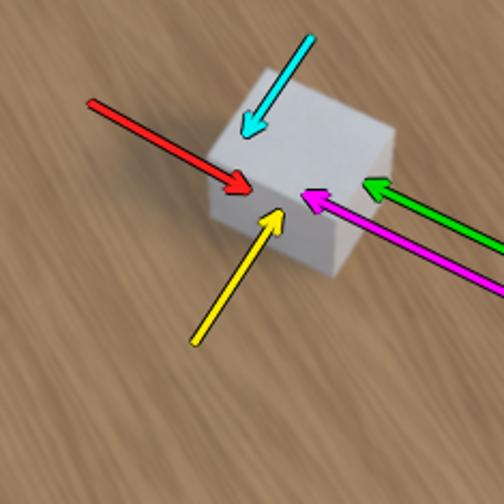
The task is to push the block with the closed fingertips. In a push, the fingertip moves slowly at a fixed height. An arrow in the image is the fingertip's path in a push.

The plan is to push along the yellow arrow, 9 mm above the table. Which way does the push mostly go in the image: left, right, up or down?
up

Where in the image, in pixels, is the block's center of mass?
(300, 173)

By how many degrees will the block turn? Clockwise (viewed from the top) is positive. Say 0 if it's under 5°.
0
